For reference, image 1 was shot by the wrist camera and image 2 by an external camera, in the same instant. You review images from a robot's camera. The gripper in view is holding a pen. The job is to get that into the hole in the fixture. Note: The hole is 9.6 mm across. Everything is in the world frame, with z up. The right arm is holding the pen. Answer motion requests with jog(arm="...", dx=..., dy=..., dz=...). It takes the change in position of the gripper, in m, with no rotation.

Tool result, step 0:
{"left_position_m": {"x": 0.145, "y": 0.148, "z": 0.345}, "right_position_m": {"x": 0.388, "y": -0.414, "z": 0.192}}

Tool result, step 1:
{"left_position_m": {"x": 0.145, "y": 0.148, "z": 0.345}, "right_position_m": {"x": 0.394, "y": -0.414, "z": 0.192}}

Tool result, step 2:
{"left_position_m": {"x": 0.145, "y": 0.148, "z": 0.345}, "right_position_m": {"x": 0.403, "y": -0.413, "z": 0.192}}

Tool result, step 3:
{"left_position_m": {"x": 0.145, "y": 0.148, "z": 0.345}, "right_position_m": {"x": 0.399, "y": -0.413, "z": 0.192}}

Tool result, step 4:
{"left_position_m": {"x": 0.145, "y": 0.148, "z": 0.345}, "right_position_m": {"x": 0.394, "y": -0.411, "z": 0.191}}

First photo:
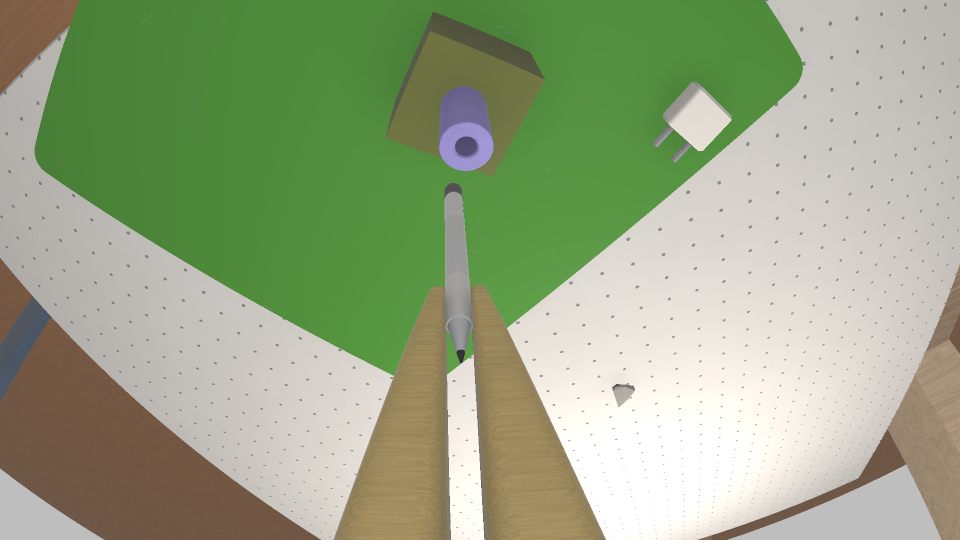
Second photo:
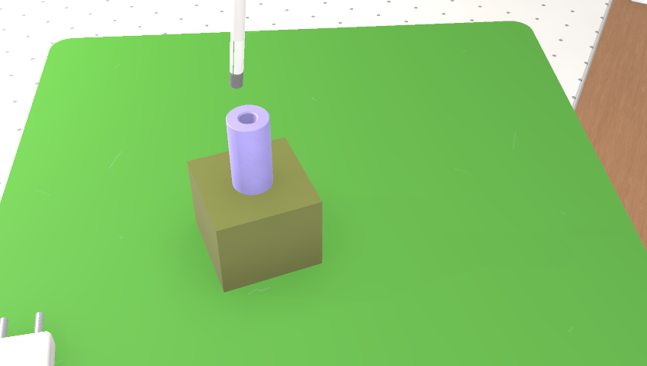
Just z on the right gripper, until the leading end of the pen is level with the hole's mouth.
jog(arm="right", dx=0.000, dy=0.000, dz=-0.010)

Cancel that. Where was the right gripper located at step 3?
{"x": 0.399, "y": -0.413, "z": 0.192}

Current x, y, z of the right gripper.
{"x": 0.394, "y": -0.411, "z": 0.191}
